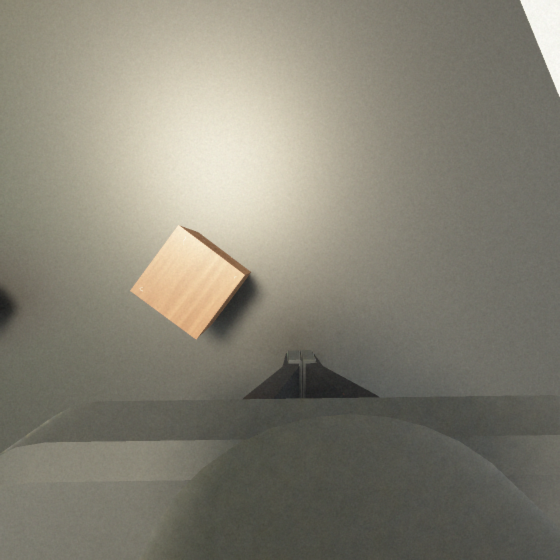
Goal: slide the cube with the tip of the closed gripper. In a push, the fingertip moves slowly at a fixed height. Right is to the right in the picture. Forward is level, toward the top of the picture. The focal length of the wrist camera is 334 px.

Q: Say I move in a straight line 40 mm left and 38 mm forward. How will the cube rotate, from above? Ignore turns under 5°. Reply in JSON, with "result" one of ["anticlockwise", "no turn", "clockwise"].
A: {"result": "no turn"}
